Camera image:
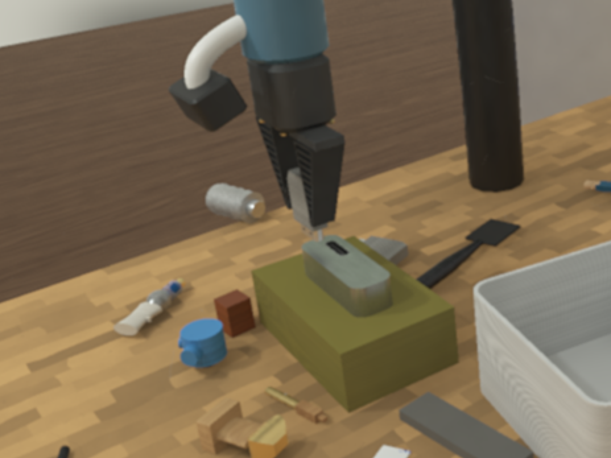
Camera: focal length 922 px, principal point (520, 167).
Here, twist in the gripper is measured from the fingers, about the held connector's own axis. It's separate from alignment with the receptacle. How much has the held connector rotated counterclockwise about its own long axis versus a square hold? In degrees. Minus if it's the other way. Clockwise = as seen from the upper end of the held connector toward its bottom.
0

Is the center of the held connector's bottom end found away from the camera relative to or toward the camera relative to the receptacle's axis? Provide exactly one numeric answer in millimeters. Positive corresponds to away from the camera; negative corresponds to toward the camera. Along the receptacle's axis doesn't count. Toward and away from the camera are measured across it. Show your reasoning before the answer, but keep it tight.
Bottom at (312, 235), receptacle at (337, 248)
Gap along the axis ≈ 8.9 mm
Pushed straight in, it lands at (314, 247)
Its miss has a component of 4.5 px away from the camera
Scale that way ≈ 0.65 px/mm
Offset = 4.5 / 0.65 = 6.9 mm
Answer: 6.9

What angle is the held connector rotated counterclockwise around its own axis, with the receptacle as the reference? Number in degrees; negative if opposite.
0

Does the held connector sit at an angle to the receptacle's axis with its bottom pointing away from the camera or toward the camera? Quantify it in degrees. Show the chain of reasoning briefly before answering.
If it were straight, the held connector would be seen about 65° from end-on
It's seen about 67° from end-on
Its upper end leans 67 - 65 = 2° away from the camera, so its bottom points toward the camera
Answer: Toward, 2 deg

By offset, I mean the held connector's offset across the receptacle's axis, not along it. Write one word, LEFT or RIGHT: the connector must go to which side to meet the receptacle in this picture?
RIGHT

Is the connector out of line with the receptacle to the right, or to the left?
left
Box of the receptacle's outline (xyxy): [325, 240, 349, 255]
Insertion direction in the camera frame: [0.05, 0.92, 0.38]
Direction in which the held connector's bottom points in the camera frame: [0.07, 0.93, 0.35]
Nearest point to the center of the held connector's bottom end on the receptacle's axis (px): (335, 236)
